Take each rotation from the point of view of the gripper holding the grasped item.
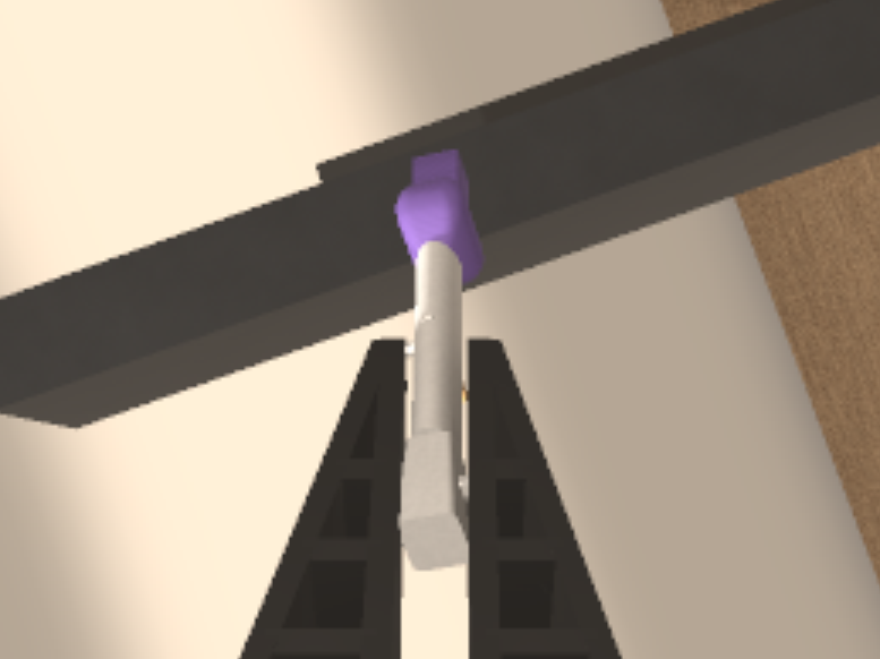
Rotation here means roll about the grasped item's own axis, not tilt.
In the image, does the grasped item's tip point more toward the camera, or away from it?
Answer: Away

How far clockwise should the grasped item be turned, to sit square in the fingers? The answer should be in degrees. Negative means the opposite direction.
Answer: +15

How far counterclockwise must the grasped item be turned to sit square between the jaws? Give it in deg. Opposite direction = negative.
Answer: -15
